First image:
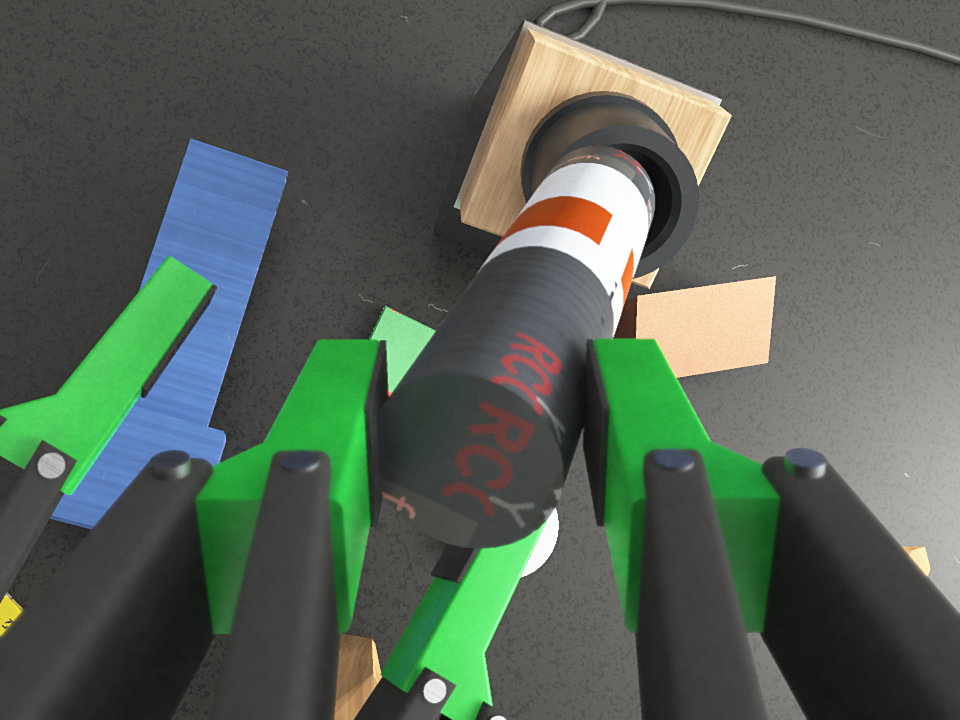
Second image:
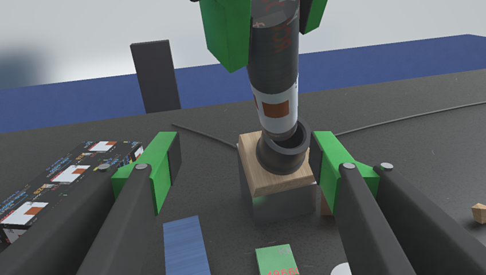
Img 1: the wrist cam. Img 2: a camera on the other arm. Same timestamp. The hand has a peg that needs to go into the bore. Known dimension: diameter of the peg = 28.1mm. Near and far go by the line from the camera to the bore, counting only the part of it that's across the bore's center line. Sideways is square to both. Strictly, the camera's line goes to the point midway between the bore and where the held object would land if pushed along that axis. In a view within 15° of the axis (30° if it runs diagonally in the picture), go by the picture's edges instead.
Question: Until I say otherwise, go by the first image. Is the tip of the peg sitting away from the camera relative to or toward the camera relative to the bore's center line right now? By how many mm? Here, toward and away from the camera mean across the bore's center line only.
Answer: 7.9 mm toward
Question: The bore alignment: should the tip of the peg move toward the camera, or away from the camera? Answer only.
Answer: away
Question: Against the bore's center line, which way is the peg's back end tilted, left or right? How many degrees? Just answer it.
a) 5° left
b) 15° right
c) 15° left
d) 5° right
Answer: c
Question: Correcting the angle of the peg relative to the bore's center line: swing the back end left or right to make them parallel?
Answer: right
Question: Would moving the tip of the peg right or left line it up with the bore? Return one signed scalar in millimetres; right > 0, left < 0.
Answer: 4.2
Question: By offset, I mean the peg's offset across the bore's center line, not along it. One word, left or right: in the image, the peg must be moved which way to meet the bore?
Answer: right
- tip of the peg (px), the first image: (597, 202)
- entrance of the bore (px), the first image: (619, 205)
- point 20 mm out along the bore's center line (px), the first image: (632, 229)
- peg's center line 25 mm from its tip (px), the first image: (581, 233)
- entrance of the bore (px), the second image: (287, 132)
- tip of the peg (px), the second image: (279, 124)
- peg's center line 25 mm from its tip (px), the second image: (277, 110)
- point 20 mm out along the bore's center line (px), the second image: (292, 118)
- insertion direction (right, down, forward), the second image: [-0.07, 0.52, 0.85]
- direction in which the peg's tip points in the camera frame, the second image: [0.16, 0.35, 0.92]
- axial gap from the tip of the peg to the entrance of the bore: 12.5 mm
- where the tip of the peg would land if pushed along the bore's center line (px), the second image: (276, 132)
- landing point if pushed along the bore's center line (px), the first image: (590, 188)
